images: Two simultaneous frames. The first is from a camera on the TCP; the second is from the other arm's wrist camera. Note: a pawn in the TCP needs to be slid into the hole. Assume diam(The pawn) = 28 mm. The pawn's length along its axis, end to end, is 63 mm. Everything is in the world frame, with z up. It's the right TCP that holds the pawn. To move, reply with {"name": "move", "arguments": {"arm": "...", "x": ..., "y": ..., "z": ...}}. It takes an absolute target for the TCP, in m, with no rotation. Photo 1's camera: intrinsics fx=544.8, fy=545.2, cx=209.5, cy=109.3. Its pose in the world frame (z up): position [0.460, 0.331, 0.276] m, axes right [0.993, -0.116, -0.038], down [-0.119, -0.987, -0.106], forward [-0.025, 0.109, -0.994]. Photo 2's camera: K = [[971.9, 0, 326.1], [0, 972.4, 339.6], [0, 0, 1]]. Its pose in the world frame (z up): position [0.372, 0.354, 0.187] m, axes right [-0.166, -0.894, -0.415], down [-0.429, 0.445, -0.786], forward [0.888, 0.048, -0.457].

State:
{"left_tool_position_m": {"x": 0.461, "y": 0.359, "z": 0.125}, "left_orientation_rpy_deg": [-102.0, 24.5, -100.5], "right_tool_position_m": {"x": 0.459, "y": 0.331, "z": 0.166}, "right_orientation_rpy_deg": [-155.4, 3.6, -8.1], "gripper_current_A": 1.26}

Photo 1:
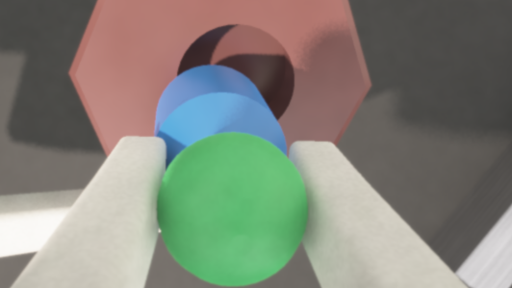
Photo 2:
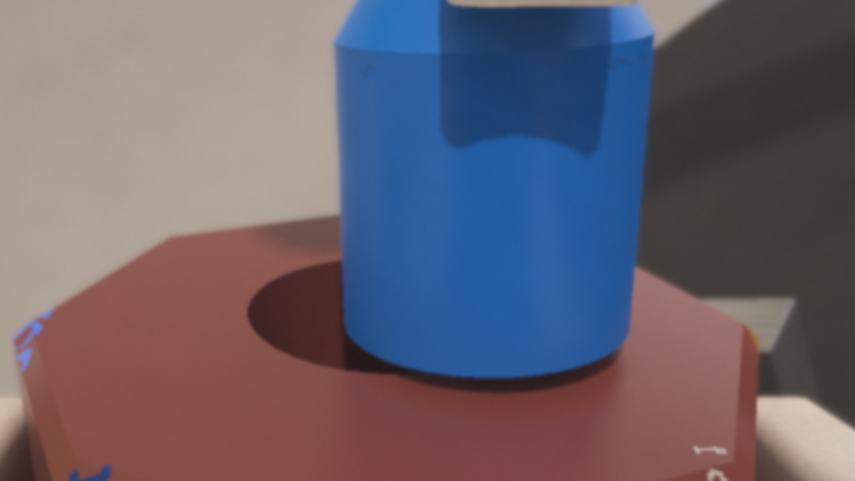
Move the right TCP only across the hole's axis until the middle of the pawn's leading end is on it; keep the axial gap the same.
{"name": "move", "arguments": {"arm": "right", "x": 0.466, "y": 0.338, "z": 0.169}}
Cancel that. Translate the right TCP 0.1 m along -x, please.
{"name": "move", "arguments": {"arm": "right", "x": 0.359, "y": 0.331, "z": 0.166}}
